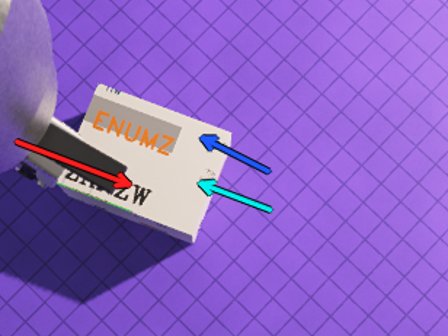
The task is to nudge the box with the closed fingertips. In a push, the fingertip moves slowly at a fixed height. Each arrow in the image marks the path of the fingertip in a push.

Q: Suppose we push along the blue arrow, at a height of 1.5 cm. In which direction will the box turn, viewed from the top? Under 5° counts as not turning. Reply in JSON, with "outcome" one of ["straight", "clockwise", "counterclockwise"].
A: {"outcome": "counterclockwise"}
